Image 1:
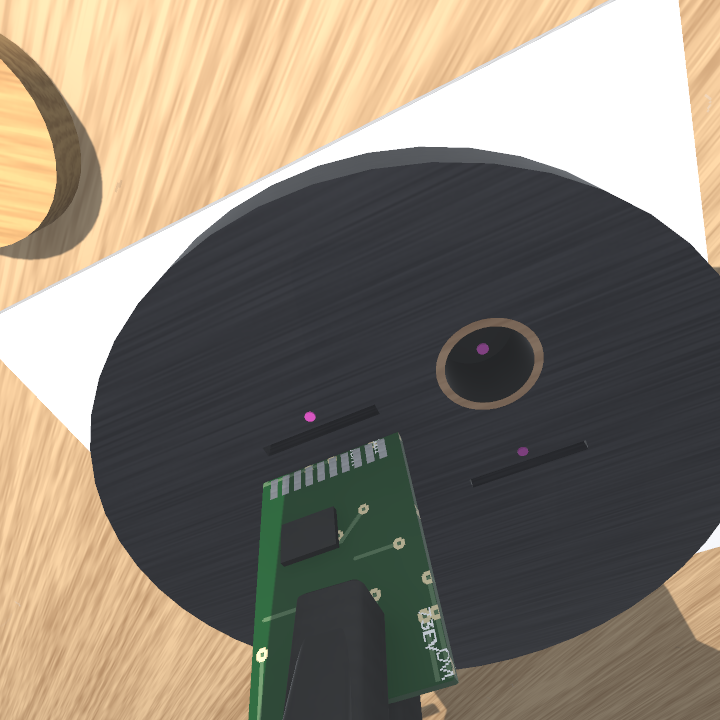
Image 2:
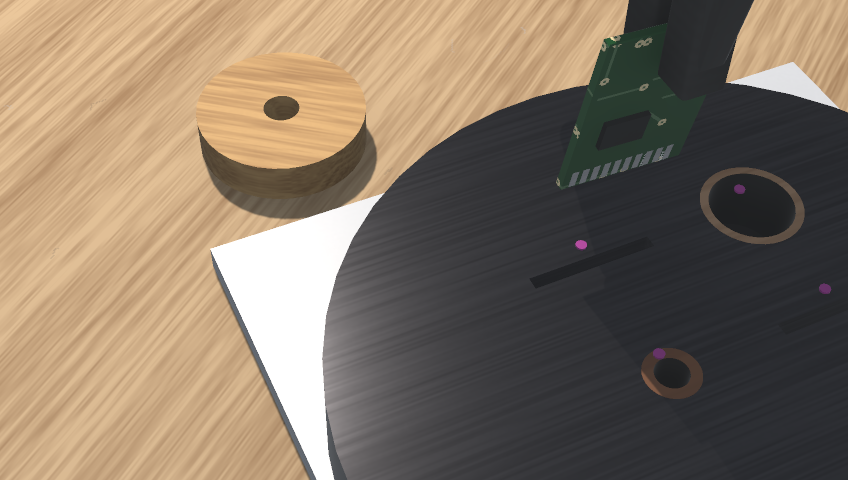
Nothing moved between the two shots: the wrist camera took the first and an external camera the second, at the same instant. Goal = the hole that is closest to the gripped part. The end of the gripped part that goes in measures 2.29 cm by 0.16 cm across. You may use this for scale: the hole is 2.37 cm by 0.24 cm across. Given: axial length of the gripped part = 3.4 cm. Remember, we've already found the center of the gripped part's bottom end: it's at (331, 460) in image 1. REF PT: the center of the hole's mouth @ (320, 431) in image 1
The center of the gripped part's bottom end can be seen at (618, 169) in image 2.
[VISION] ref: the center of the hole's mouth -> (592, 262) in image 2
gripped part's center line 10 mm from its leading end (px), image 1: (335, 514)
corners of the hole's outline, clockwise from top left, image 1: (262, 448), (374, 404), (379, 414), (268, 456)
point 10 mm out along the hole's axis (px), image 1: (317, 467)
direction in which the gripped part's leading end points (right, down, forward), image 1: [-0.10, -0.59, 0.80]
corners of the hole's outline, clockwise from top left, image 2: (529, 278), (647, 236), (654, 245), (535, 288)
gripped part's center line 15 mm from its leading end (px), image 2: (641, 110)
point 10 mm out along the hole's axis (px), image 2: (600, 223)
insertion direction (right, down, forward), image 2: [-0.03, 0.64, 0.76]
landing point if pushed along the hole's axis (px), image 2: (604, 232)
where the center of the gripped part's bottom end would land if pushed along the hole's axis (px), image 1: (333, 400)
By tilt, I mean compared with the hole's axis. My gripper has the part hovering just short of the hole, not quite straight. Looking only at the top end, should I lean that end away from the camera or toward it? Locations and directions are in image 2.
Away from the camera.
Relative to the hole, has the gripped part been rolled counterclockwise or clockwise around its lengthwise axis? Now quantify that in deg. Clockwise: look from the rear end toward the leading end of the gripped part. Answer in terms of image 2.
1.0° clockwise
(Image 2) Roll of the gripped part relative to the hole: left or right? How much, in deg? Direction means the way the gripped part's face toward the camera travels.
1.0° left
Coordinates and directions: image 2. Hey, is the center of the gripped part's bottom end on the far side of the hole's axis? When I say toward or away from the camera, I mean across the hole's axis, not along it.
yes
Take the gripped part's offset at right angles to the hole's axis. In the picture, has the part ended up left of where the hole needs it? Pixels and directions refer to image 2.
No
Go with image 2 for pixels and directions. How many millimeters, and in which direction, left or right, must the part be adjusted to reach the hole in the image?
1.0 mm, left
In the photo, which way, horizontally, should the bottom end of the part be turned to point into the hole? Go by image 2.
Right
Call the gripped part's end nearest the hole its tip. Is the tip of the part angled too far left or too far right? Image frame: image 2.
Too far left
